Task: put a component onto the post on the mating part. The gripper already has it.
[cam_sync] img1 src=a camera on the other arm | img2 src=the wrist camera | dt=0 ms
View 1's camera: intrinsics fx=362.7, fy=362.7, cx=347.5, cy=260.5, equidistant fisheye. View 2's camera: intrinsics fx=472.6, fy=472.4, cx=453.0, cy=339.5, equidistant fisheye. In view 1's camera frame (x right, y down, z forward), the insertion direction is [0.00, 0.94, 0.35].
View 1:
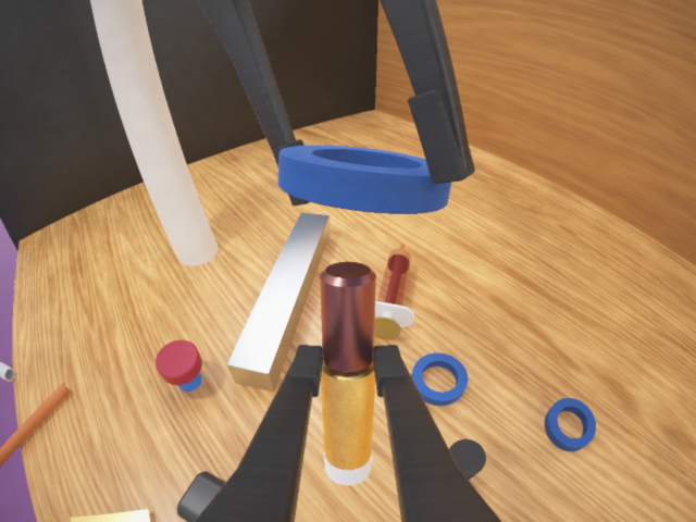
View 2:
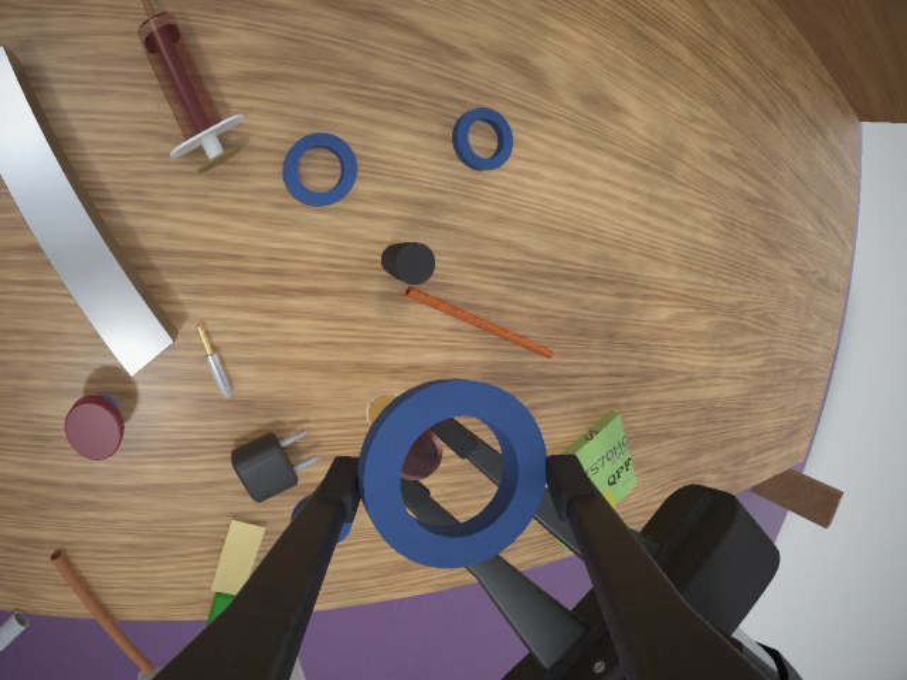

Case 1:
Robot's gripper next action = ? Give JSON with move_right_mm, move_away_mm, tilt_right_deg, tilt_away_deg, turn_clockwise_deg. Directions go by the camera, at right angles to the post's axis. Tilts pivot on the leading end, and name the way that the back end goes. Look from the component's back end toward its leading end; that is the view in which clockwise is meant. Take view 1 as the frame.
{"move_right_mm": -3.9, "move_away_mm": 1.9, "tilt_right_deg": -6, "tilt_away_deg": 4, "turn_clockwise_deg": 0}
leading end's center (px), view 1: [363, 188]
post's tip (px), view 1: [348, 269]
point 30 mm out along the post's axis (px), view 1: [348, 157]
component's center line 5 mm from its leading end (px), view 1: [365, 169]
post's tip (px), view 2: [415, 454]
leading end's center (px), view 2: [449, 470]
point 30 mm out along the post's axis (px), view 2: [438, 486]
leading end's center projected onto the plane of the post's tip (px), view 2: [430, 449]
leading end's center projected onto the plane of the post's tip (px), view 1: [362, 272]
